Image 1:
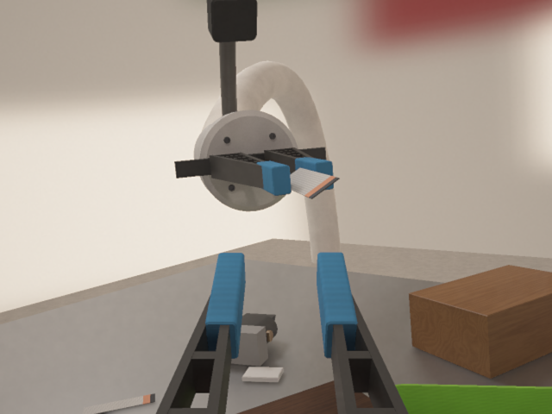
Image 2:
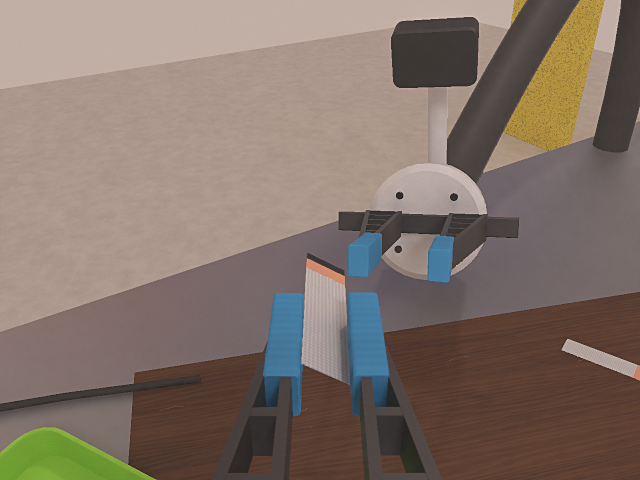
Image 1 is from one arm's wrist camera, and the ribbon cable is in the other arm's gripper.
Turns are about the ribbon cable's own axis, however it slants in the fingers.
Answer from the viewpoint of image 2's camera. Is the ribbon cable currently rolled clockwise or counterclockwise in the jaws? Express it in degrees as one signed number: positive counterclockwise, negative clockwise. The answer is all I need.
-30
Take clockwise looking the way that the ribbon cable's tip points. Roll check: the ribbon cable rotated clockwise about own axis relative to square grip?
yes
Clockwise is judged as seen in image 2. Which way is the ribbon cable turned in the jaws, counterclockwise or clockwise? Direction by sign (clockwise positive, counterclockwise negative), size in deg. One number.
30
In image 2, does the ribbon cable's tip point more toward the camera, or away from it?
away
